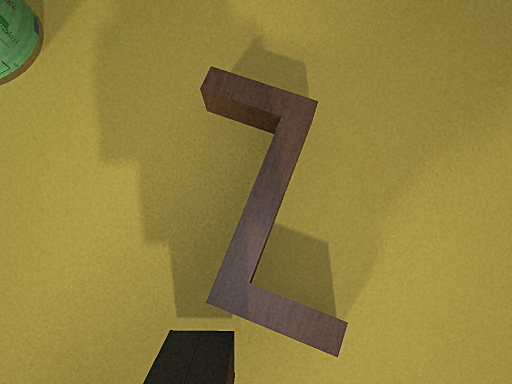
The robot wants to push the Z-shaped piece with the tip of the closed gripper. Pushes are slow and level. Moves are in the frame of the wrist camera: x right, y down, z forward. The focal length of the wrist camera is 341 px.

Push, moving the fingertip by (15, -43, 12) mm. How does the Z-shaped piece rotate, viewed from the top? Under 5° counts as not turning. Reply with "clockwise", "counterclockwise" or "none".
none
